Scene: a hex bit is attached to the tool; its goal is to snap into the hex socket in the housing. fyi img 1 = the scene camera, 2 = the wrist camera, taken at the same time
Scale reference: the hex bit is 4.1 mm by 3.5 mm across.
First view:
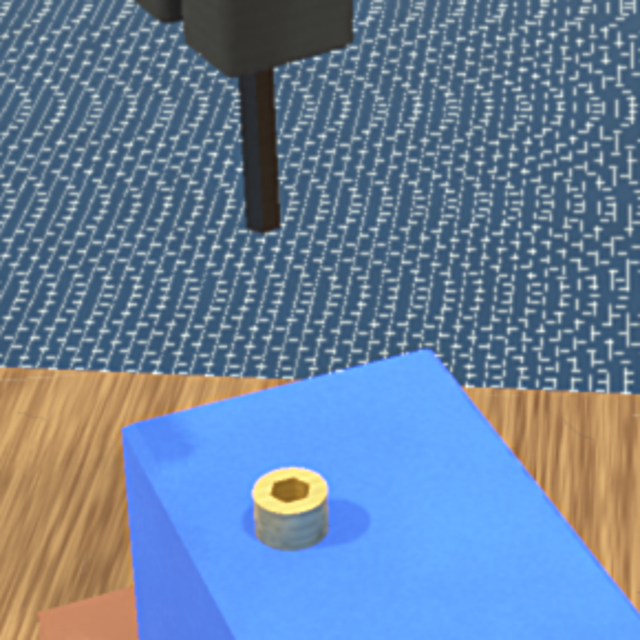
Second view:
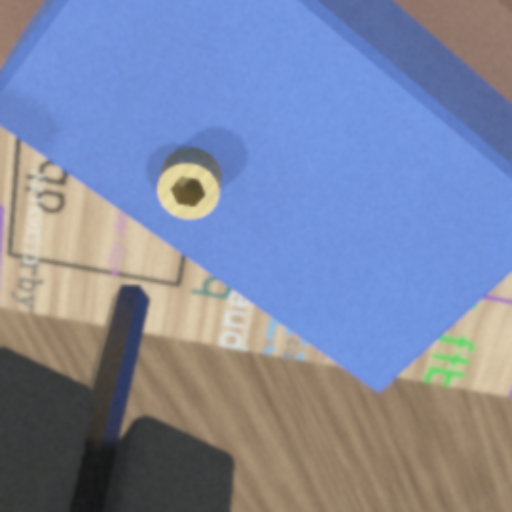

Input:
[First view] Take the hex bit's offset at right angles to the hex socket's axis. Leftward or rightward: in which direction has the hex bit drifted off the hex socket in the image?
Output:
Leftward
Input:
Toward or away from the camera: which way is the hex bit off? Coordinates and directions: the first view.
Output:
Away from the camera
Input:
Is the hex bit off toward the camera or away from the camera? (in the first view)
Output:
away from the camera
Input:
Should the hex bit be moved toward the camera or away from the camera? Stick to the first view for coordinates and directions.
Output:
toward the camera
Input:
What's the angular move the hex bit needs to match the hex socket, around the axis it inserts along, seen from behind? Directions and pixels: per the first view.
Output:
8.4 degrees clockwise
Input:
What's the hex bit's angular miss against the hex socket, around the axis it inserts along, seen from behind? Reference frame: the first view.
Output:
8.4 degrees counterclockwise
